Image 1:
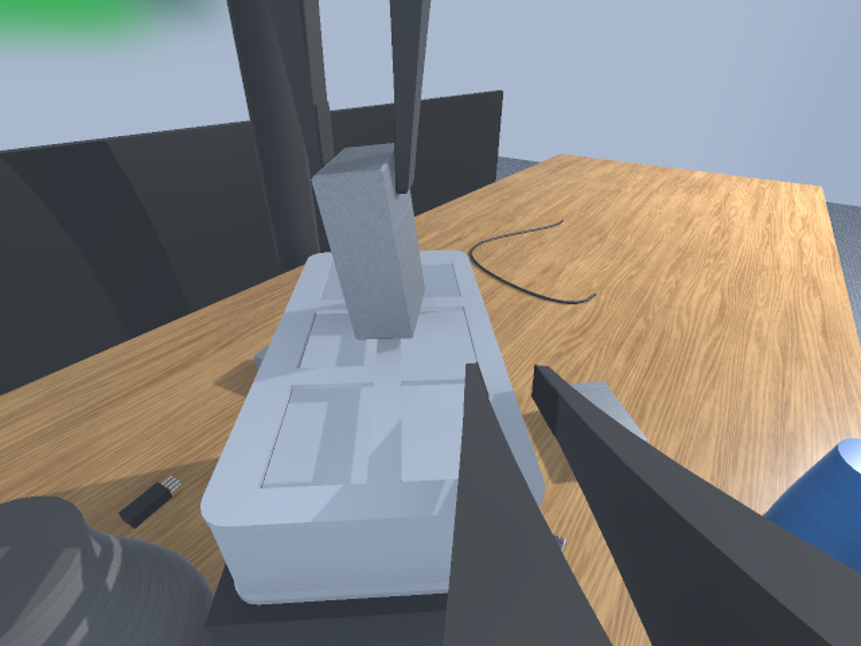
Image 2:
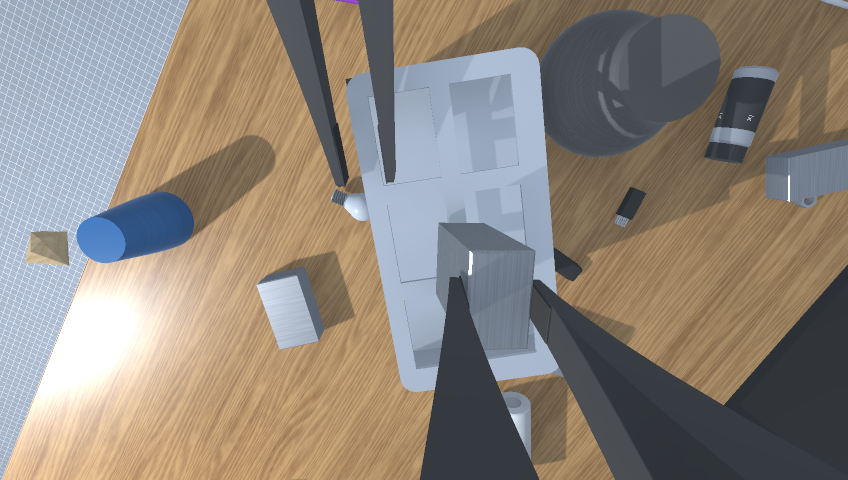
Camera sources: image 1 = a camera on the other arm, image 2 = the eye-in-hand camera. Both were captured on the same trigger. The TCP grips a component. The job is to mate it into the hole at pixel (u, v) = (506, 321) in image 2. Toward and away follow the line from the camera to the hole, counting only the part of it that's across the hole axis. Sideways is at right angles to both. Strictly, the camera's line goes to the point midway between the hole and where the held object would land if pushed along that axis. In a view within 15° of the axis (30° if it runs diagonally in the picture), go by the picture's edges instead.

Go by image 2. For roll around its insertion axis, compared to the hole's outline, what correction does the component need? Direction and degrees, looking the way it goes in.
Counterclockwise 10.7°

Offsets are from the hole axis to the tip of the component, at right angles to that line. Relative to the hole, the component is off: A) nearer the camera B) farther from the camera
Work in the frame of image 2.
A

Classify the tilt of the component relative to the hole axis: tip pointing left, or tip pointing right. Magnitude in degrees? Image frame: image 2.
Left, 7.8°

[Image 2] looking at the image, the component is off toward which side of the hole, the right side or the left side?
the left side

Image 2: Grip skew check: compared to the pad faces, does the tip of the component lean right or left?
Left
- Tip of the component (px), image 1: (393, 314)
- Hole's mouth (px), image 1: (353, 279)
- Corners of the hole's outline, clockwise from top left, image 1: (330, 262), (383, 261), (380, 298), (318, 299)
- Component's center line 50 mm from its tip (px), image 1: (369, 199)
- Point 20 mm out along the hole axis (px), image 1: (349, 241)
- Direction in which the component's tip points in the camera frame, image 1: [0.12, 0.81, 0.57]
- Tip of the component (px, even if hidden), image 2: (459, 258)
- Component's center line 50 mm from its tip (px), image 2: (488, 289)
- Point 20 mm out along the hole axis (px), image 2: (515, 340)
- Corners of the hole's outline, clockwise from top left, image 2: (475, 289), (529, 281), (536, 352), (484, 359)
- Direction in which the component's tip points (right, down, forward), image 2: [-0.13, -0.19, 0.97]
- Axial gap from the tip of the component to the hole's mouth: 2.5 mm
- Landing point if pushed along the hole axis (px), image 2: (458, 256)
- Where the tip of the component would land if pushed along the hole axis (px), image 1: (393, 319)

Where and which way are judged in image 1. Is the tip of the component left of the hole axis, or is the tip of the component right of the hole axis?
Right
